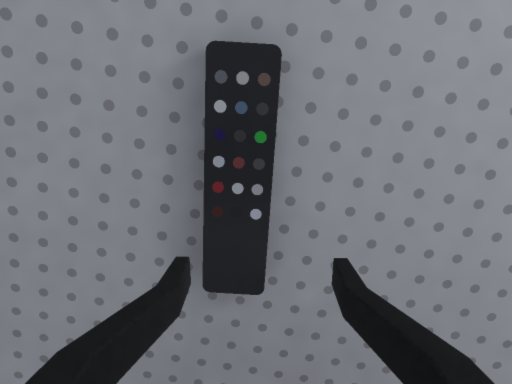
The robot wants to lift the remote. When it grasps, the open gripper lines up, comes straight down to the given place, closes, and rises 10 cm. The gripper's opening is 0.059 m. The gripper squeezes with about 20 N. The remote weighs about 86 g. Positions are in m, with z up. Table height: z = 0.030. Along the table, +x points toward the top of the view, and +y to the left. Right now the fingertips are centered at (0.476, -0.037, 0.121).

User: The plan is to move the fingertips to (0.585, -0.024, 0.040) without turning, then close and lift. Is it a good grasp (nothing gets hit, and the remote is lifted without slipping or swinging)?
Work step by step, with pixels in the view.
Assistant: Open fingertips: (185, 16) and (293, 16)
Their height above the table: 0.010 m
Way in: clear.
Between the pads: nothing. They close 0.006 m to the side of it.
Answer: No.
